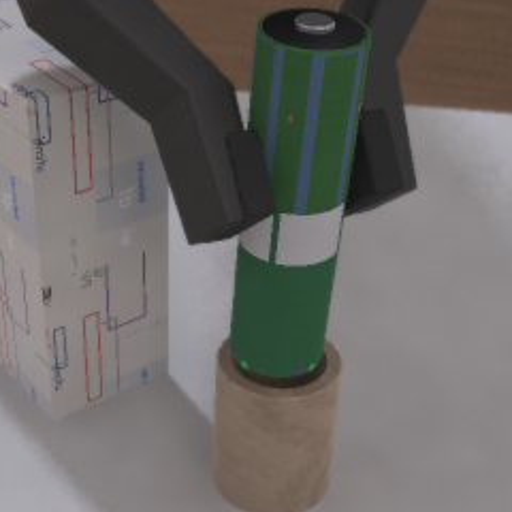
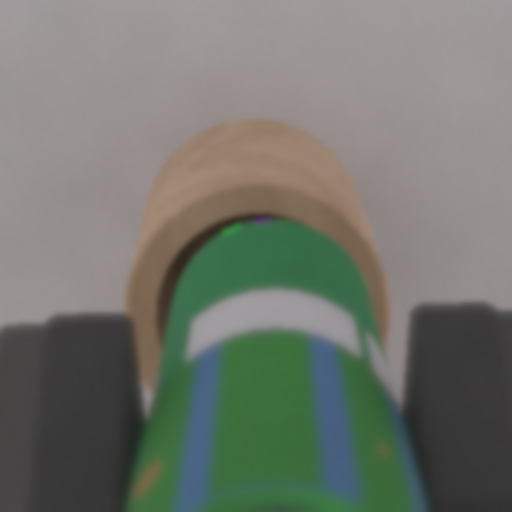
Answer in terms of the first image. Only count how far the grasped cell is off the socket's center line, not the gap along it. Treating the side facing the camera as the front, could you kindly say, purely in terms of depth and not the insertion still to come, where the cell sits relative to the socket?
In front of it
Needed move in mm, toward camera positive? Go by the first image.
-1.0 mm
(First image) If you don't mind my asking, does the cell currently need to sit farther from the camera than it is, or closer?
farther
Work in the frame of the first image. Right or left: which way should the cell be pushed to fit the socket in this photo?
It should be pushed to the right.
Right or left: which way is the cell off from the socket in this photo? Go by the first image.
It's off to the left.
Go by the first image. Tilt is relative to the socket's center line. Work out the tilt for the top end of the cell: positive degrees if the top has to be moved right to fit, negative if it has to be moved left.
-2°
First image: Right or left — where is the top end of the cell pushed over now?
It is pushed over to the right.
